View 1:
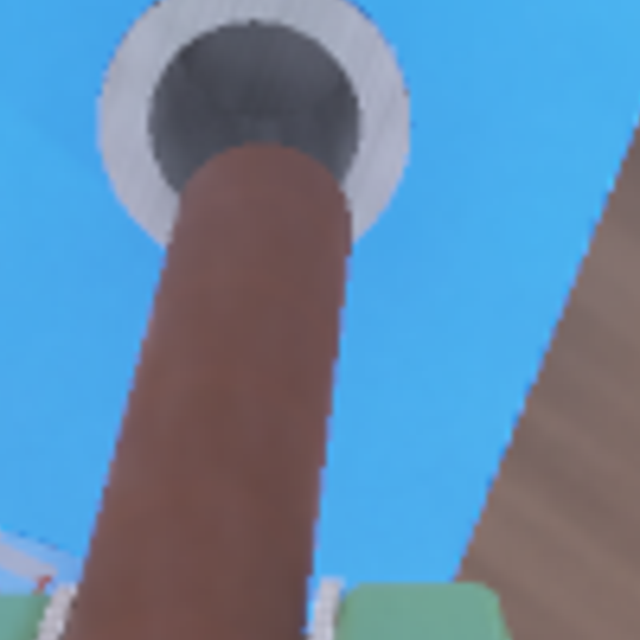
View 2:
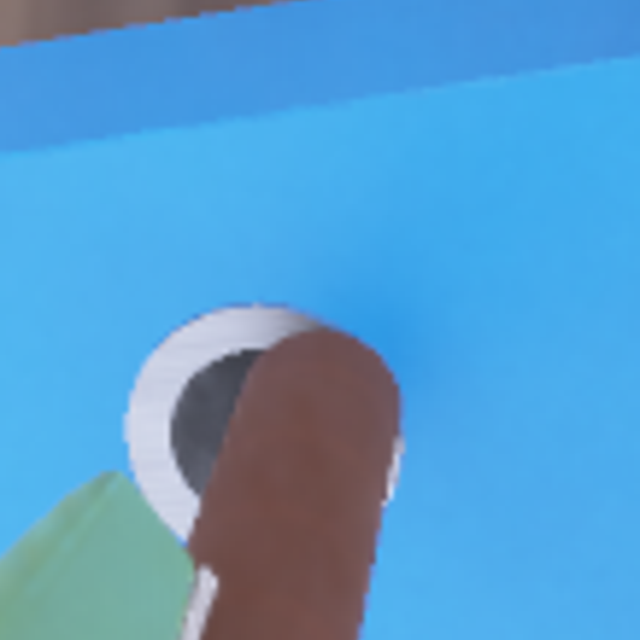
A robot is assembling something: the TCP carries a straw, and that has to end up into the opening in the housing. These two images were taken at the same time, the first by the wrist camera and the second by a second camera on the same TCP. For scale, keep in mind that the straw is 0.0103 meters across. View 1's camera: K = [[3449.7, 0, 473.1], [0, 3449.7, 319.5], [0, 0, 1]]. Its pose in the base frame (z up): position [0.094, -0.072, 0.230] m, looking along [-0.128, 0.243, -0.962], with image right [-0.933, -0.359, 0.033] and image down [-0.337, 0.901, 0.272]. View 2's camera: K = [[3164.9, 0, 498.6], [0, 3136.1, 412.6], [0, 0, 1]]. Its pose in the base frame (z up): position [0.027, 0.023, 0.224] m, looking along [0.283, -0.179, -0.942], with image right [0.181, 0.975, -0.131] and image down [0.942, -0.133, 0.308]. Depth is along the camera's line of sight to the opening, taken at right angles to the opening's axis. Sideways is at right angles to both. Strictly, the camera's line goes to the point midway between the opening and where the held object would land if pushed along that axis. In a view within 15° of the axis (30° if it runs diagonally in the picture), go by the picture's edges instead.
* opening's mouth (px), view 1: (254, 125)
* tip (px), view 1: (264, 227)
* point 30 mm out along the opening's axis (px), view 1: (238, 256)
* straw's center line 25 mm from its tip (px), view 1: (232, 393)
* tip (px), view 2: (321, 406)
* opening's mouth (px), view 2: (263, 439)
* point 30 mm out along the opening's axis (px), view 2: (155, 607)
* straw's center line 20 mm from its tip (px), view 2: (293, 507)
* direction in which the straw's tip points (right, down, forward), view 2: [0.03, -0.30, 0.95]
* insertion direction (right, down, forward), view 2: [0.13, -0.31, 0.94]
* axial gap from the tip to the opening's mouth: 2.6 mm
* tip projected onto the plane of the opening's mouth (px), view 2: (328, 394)
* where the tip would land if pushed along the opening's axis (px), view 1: (265, 216)
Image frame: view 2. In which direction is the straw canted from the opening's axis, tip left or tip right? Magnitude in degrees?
5 degrees left
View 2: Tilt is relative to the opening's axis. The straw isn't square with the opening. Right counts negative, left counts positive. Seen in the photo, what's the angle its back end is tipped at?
-5°
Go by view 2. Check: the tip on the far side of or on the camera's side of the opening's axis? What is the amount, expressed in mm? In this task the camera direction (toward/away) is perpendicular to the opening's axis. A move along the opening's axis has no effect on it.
5.1 mm to the camera's side
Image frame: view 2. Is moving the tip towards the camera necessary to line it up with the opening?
no
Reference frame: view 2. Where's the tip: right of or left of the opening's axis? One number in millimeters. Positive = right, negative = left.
2.1
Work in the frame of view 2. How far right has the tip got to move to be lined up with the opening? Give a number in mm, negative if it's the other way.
-2.1
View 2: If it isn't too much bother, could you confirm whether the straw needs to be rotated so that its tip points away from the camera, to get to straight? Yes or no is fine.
No
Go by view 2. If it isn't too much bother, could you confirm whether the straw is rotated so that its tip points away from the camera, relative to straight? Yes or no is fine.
Yes
